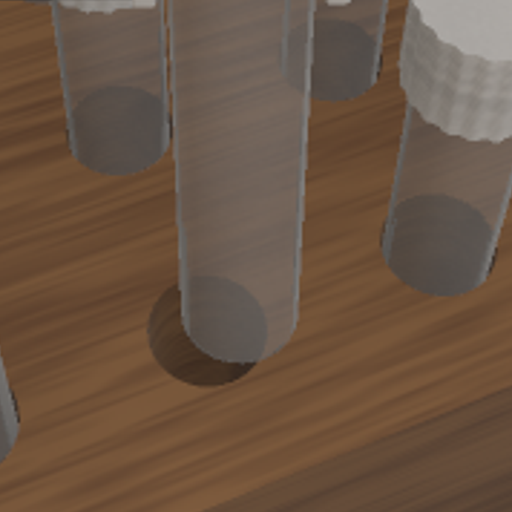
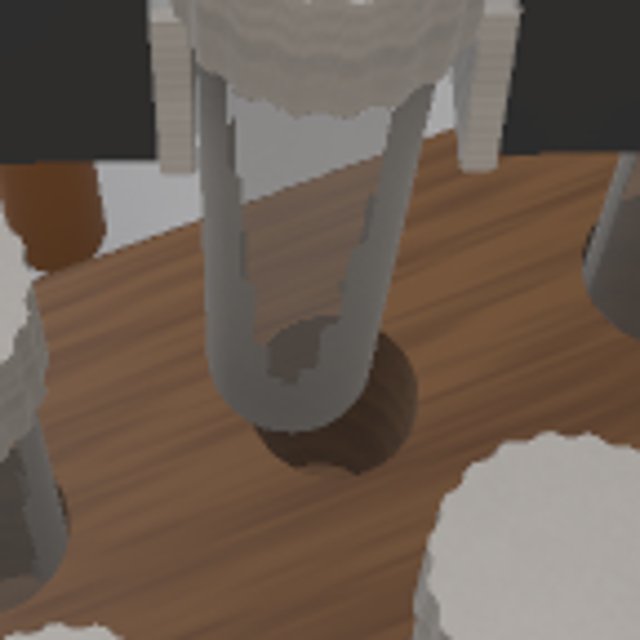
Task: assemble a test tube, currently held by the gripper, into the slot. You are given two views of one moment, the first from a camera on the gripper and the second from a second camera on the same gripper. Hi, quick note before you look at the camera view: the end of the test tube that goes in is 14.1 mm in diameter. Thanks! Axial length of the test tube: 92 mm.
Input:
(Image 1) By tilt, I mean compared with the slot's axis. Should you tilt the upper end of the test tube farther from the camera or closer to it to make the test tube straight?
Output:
closer
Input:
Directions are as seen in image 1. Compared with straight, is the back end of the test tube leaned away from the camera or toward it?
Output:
Away from the camera
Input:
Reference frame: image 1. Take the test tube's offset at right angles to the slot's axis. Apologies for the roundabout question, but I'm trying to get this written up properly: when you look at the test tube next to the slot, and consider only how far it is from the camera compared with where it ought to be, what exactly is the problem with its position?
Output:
It's too close to the camera
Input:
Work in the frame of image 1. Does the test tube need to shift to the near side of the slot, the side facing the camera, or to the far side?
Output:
far
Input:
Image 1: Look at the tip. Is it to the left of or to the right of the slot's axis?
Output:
Right
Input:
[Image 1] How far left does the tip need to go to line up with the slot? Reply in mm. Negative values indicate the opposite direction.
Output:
4.0
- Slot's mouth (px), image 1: [207, 329]
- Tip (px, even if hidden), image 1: [239, 316]
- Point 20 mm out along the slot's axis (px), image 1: [206, 250]
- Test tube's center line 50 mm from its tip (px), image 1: [240, 29]
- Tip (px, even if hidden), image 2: [289, 354]
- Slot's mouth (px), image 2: [332, 395]
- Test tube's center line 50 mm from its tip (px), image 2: [308, 151]
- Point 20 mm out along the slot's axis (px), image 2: [341, 307]
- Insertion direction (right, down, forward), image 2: [0.02, 0.48, 0.88]
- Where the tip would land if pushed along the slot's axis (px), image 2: [288, 380]
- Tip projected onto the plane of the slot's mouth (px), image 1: [238, 339]
